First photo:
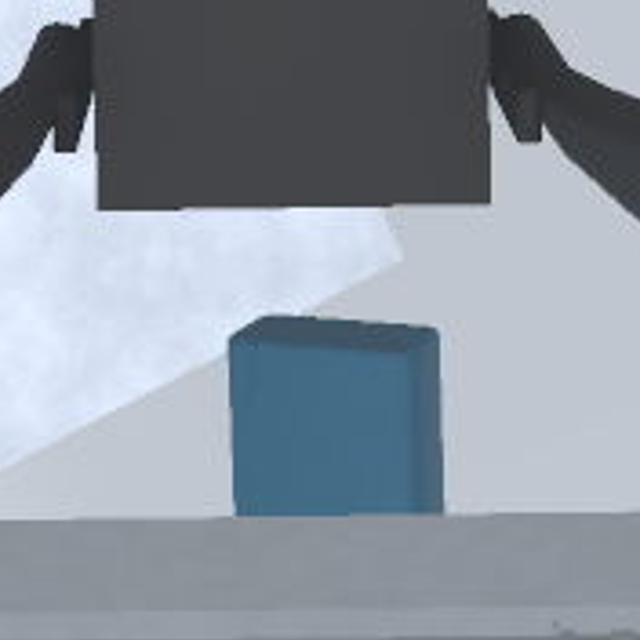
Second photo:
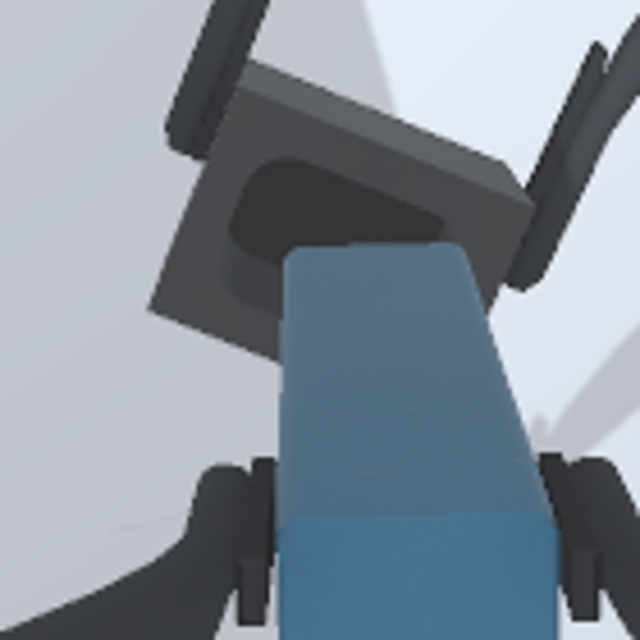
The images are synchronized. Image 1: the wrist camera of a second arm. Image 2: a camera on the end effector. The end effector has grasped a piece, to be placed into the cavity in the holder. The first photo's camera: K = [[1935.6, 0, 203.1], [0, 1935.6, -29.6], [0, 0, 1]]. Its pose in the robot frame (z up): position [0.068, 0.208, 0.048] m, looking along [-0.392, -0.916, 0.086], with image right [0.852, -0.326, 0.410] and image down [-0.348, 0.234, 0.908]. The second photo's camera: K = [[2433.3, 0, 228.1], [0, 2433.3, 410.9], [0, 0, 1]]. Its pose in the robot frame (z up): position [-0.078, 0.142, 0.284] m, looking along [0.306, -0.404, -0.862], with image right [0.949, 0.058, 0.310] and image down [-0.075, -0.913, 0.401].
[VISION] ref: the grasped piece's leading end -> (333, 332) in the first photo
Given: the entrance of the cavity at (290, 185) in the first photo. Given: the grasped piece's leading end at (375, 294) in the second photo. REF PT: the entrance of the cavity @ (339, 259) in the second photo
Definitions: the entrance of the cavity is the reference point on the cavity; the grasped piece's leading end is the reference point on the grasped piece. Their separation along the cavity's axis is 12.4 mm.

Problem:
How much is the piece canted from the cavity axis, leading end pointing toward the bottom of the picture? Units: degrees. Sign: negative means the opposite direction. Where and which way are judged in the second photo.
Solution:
-2

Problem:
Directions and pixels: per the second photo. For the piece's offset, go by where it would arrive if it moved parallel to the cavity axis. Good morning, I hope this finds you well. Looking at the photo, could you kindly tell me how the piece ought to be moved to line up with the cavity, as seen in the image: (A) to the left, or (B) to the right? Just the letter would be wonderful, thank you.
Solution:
A

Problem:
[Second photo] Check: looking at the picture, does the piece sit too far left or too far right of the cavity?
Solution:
Too far right

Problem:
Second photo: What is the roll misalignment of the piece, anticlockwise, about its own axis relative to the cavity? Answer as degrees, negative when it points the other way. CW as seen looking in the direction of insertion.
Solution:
24

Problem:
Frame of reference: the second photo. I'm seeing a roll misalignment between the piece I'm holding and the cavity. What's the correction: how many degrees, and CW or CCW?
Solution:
24° CW

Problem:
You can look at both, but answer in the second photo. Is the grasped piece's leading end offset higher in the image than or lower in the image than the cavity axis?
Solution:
lower

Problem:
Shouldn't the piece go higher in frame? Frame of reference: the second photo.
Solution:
Yes

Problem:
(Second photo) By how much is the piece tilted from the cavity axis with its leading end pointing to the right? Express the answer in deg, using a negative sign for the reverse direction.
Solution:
0

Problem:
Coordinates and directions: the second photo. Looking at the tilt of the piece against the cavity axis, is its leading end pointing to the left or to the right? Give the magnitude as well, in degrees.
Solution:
0°

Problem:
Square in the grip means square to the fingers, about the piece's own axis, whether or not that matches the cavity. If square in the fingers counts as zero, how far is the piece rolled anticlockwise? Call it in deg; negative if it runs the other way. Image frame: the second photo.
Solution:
0

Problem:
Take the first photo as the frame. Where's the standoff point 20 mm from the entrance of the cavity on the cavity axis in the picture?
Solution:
(295, 422)

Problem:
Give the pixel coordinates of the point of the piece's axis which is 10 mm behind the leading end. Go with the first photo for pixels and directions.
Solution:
(337, 449)

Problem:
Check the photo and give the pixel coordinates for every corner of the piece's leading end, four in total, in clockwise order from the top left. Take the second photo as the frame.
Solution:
(283, 247), (466, 241), (467, 341), (286, 346)

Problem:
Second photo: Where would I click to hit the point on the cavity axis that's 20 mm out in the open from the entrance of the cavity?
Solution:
(342, 295)

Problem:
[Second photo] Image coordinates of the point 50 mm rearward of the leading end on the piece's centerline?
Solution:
(397, 443)

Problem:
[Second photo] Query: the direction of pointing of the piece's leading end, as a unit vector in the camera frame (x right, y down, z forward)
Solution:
[0.03, -0.26, 0.97]

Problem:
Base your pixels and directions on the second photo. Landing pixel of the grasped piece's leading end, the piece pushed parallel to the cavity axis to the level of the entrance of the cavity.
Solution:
(372, 272)

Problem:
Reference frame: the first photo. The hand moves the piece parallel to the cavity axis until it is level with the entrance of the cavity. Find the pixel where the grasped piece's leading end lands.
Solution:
(330, 184)

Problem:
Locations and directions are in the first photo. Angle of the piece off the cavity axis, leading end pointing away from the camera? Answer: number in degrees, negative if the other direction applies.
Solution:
-2

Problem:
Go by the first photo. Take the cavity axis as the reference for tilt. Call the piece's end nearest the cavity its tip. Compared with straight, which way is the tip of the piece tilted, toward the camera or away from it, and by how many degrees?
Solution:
Toward the camera, 2°
